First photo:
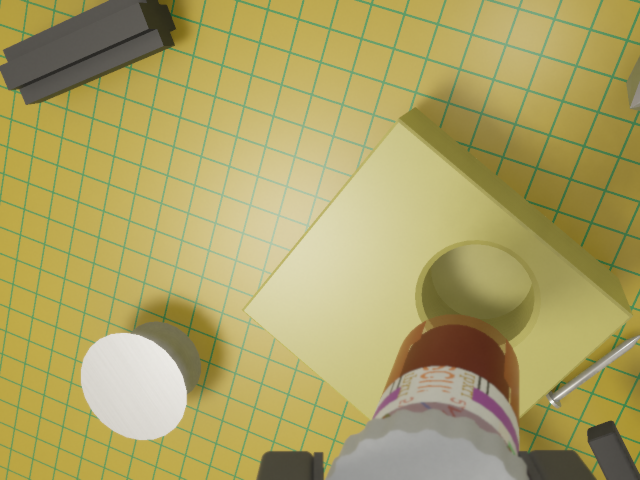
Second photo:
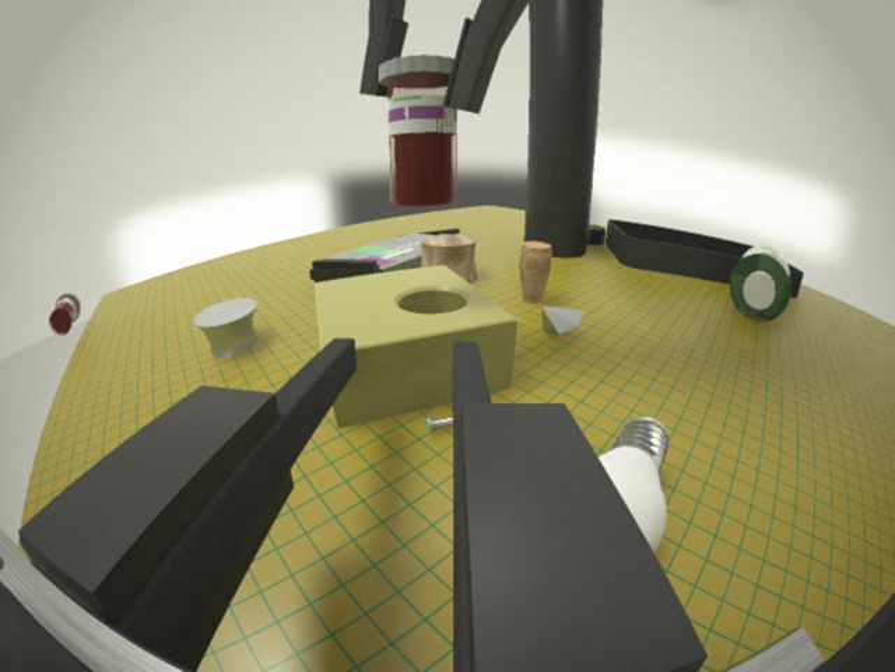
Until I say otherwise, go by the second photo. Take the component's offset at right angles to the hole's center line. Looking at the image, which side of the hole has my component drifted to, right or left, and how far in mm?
Left, 2.3 mm

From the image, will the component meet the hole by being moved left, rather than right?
No

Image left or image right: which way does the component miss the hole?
Image left
